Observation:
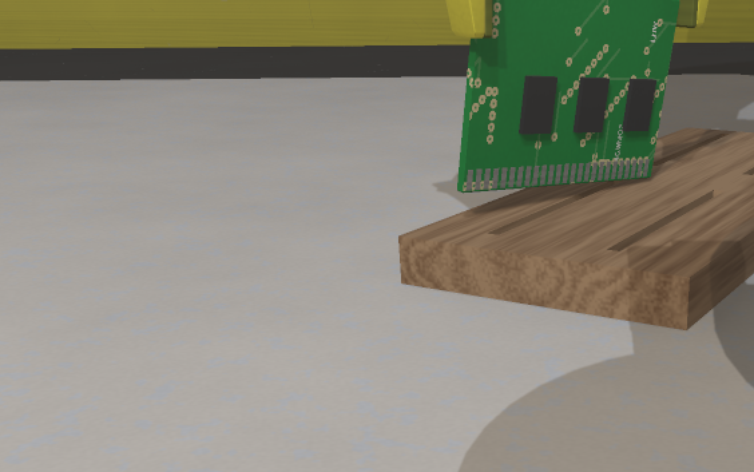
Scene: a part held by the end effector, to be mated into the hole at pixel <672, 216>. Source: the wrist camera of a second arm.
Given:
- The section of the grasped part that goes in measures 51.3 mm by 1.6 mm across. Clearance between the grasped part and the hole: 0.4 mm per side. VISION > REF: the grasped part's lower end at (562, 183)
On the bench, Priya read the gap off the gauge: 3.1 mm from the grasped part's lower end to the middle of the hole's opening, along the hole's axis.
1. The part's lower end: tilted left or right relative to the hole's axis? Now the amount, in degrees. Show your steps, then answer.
Lower end at (562, 183)
30 mm back along its center line: (584, 17)
If it were straight, that would be at (562, 15)
The difference has a component of 22.0 px right
At about 5.6 px/mm, that's 22.0 / 5.6 = 3.9 mm
Its top leans asin(3.9 / 30) = 7° that way, so its lower end points left
Answer: 7° left
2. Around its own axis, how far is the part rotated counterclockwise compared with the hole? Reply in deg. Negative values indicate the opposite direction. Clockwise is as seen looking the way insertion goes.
-17
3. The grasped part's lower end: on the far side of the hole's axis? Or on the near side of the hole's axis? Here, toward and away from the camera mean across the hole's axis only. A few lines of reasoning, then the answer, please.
Lower end at (562, 183), hole at (672, 216)
Gap along the axis ≈ 3.1 mm
Pushed straight in, it lands at (562, 200)
Its miss has a component of 14.7 px to the far side
Scale that way ≈ 1.21 px/mm
Offset = 14.7 / 1.21 = 12.1 mm
Answer: far side
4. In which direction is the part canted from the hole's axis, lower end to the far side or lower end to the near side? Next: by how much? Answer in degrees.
0°
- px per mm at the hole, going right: 5.6
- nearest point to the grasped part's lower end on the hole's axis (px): (673, 199)
